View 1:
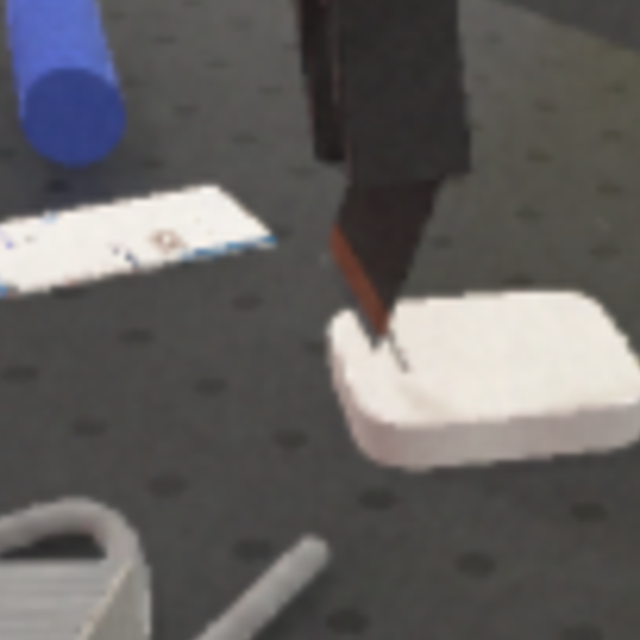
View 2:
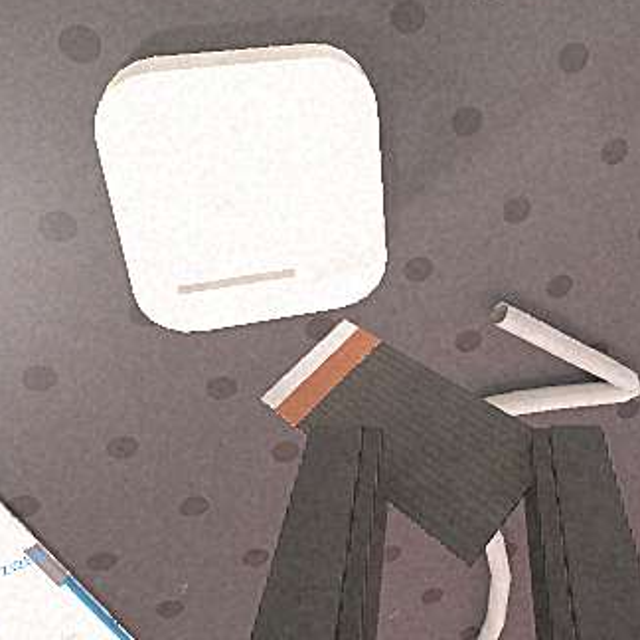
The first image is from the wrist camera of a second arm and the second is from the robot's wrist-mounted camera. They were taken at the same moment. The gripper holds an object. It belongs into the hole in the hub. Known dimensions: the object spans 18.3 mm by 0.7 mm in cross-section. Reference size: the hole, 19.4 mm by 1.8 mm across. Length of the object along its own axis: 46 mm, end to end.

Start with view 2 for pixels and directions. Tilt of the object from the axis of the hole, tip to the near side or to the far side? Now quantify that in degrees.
10 degrees to the far side

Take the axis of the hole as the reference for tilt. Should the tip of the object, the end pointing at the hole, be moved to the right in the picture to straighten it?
Yes

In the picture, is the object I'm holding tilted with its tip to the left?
Yes

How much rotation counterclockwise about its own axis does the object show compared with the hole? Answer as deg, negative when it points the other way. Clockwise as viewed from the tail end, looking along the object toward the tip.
19

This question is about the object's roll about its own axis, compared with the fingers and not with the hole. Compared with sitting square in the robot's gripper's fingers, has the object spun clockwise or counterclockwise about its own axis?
counterclockwise

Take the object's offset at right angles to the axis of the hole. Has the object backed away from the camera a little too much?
Yes

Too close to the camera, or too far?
Too far.

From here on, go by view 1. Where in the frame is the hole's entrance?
(394, 345)

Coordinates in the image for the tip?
(350, 306)

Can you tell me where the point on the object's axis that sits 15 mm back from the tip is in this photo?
(370, 248)

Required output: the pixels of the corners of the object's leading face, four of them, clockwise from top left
(322, 261), (326, 260), (379, 352), (375, 353)

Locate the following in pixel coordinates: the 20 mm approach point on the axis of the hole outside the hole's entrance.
(393, 232)

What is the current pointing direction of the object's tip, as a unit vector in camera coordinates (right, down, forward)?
[-0.28, 0.46, 0.84]

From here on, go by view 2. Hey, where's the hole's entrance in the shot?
(237, 282)

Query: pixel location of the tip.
(305, 359)

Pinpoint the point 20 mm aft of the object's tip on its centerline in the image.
(381, 410)

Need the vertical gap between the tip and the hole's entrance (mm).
12.4

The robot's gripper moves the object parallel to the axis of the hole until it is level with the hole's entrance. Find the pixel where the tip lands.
(299, 313)

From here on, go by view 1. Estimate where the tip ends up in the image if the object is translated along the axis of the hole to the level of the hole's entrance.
(352, 377)

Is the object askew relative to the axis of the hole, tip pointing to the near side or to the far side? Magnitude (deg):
28 degrees to the far side

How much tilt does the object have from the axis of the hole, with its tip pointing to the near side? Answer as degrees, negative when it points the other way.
-28
